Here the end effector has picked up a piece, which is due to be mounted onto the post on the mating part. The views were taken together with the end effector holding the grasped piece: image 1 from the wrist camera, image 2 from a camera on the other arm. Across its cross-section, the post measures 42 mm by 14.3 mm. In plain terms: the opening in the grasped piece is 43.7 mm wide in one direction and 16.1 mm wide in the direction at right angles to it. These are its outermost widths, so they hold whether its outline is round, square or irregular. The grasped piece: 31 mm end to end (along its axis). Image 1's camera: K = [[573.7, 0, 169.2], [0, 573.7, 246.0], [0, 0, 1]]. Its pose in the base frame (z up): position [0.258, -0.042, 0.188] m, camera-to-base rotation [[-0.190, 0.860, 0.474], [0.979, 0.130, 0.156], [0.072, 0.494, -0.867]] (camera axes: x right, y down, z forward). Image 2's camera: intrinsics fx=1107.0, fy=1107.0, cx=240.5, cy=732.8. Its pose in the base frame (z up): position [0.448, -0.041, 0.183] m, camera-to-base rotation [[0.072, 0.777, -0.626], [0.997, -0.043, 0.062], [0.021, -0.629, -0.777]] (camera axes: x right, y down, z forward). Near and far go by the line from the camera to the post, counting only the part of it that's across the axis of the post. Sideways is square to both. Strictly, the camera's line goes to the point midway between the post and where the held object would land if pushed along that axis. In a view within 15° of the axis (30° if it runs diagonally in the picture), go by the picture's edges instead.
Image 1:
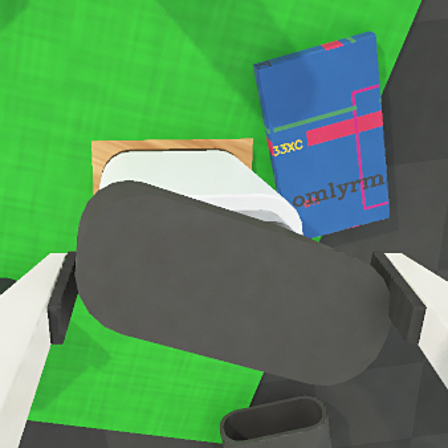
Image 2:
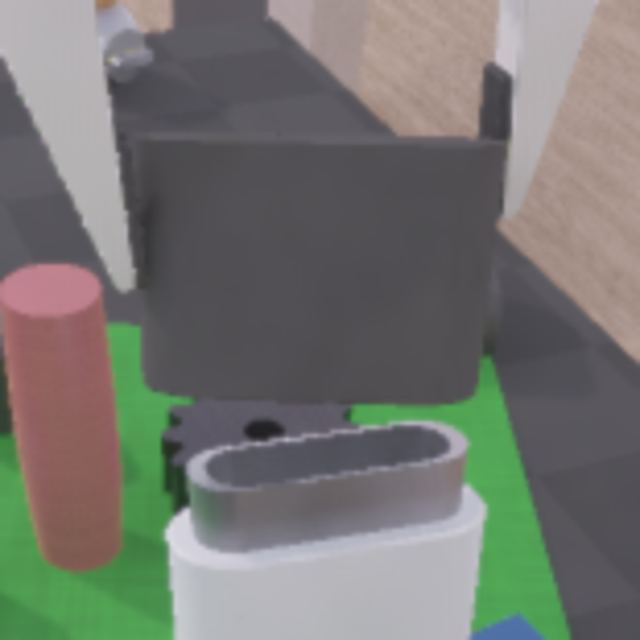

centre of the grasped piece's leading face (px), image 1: [198, 254]
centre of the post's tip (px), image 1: [203, 255]
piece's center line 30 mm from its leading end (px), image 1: [239, 293]
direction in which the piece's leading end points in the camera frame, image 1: [-0.15, -0.18, 0.97]
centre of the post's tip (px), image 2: [328, 454]
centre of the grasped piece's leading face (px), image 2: [308, 384]
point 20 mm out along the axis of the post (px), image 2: [331, 316]
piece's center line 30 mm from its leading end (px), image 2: [318, 147]
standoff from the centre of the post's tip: 9 mm
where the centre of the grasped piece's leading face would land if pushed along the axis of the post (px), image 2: [307, 446]
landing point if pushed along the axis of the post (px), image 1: [193, 239]
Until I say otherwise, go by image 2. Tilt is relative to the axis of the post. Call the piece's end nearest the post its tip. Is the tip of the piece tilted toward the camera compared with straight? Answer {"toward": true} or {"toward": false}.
{"toward": true}
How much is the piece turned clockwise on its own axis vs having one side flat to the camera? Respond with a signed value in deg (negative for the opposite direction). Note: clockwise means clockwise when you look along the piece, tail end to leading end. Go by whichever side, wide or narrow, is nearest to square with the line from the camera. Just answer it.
1.4
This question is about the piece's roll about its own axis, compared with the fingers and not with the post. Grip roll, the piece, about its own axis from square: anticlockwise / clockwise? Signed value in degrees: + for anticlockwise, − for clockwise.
-18.2
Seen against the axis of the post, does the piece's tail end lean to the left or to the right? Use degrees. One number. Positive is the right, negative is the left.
1.9
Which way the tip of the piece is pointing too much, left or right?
It points too much to the left.
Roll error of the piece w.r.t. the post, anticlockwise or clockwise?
clockwise
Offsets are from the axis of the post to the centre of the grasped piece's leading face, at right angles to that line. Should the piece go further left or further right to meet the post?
right
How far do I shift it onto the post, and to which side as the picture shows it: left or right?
3 mm to the right
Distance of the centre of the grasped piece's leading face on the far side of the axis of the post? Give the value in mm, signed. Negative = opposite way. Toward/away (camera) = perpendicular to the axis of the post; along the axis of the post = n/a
3
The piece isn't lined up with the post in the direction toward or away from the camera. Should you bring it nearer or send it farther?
Nearer
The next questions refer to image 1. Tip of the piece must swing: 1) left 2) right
2
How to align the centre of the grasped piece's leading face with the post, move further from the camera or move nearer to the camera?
further
